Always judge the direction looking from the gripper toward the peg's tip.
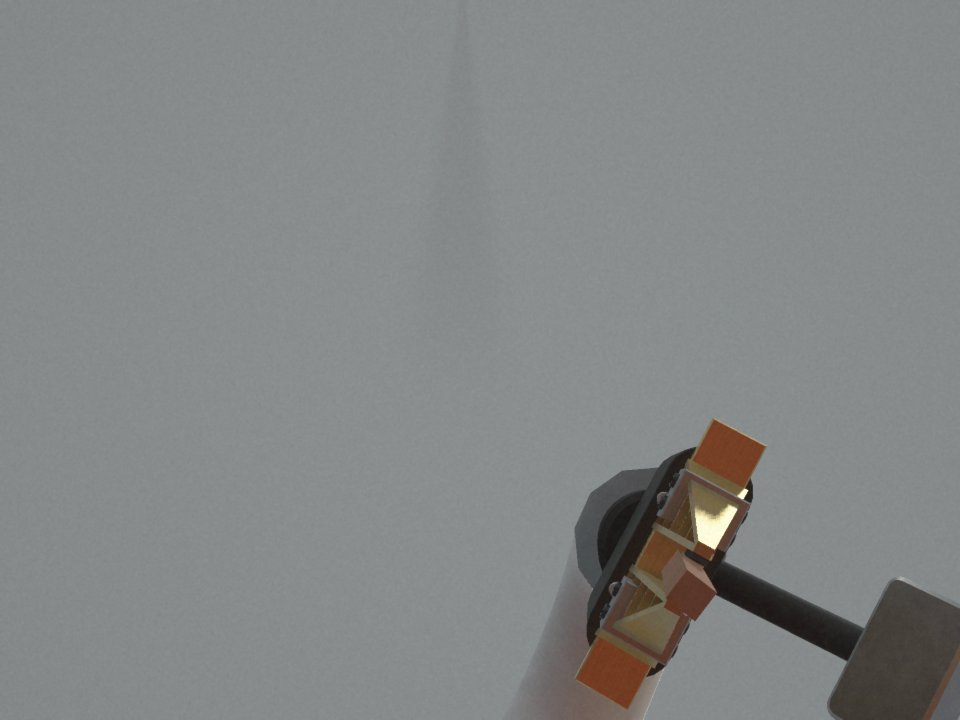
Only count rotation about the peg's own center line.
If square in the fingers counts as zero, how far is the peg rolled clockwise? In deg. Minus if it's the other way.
-9
